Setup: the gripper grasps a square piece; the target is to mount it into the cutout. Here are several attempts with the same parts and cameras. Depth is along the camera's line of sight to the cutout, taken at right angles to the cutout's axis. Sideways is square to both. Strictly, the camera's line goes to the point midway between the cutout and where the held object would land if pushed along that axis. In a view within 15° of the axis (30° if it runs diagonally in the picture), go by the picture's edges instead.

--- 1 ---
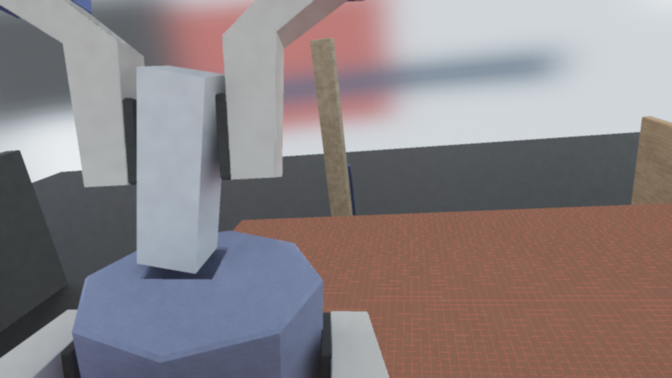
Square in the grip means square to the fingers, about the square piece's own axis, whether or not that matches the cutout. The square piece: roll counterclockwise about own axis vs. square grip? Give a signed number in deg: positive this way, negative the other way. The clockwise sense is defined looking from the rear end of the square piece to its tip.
-6
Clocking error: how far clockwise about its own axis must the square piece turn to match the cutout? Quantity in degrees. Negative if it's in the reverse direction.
-6
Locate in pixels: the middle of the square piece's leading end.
(179, 255)
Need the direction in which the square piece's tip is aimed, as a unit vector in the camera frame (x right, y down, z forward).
[-0.14, 0.94, 0.30]

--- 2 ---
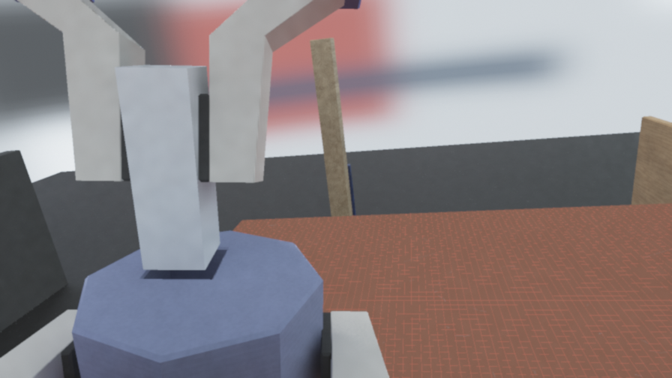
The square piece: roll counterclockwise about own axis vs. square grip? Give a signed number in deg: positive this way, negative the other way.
0
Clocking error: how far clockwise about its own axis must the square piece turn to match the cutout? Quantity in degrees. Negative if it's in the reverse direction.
0
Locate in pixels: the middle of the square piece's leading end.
(184, 255)
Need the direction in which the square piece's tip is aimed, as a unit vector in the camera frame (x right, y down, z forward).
[-0.02, 0.95, 0.31]

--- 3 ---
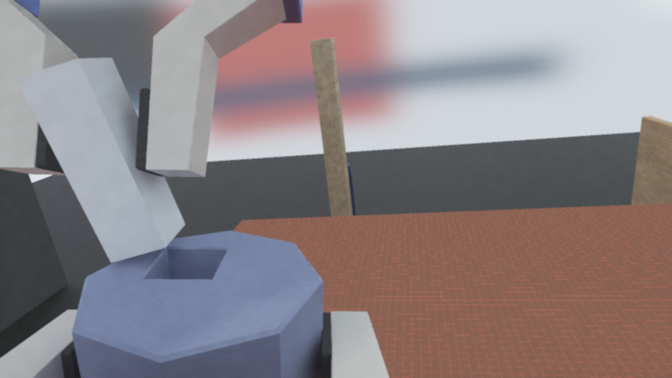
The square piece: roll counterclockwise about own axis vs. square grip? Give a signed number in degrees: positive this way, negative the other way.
0
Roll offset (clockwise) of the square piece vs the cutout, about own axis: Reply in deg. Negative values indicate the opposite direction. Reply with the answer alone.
1
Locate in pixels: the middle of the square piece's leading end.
(150, 242)
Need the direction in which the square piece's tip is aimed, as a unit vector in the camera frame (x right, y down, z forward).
[0.28, 0.91, 0.30]

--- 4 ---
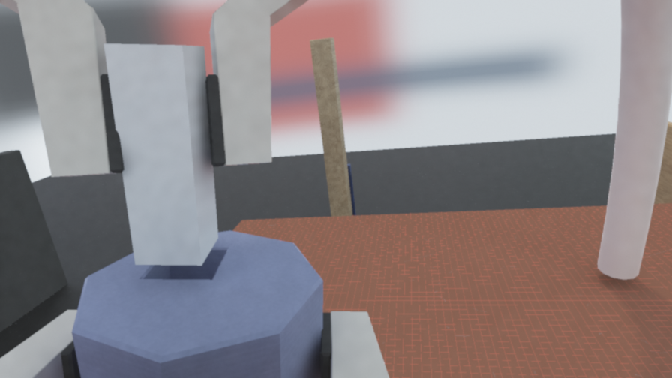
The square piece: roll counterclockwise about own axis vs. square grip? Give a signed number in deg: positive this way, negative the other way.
-19
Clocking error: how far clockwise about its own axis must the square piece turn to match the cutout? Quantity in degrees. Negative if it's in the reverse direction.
0
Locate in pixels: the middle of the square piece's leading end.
(179, 250)
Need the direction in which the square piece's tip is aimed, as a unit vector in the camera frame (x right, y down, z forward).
[-0.02, 0.95, 0.31]

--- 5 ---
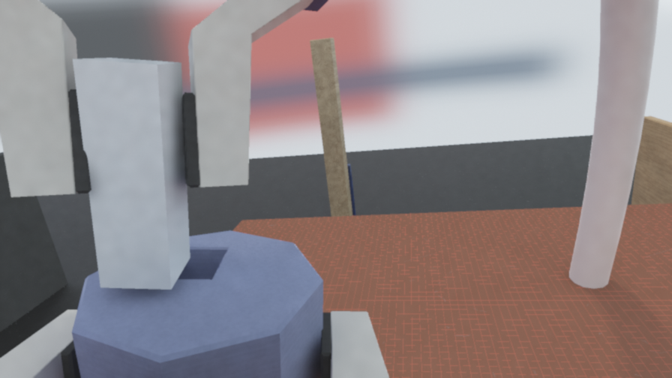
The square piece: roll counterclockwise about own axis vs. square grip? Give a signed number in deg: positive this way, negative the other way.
-19
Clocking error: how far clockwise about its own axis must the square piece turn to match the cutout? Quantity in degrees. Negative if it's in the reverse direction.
2
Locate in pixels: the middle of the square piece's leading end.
(148, 271)
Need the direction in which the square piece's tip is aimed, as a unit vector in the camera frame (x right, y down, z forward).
[-0.07, 0.95, 0.31]

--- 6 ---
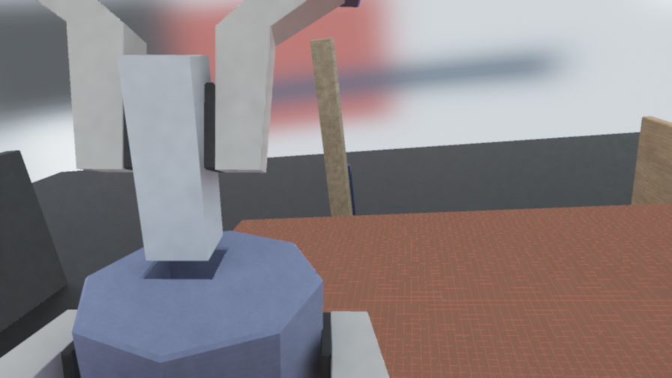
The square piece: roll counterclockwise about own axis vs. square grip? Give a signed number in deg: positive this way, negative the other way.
-2
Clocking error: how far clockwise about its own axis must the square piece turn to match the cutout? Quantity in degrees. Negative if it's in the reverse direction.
0
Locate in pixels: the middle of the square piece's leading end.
(186, 246)
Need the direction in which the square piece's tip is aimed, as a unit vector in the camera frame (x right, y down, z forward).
[-0.01, 0.95, 0.31]

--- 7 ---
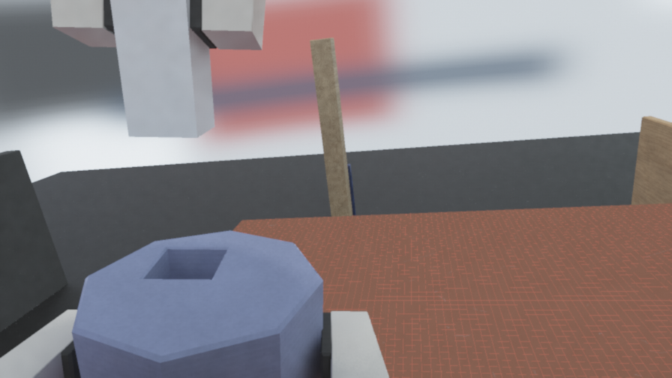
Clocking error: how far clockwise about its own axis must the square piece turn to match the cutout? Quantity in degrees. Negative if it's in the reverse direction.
0
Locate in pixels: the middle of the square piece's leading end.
(174, 131)
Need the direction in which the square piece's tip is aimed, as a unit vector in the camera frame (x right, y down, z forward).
[-0.02, 0.95, 0.31]

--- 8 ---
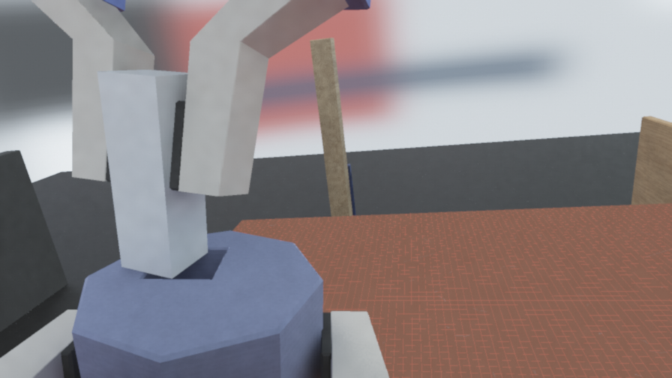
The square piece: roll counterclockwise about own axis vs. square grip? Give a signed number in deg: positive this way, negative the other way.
0
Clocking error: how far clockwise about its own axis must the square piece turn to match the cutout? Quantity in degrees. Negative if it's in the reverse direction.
-19
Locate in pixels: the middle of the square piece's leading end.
(166, 259)
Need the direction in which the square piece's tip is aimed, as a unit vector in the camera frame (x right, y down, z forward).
[-0.05, 0.95, 0.32]
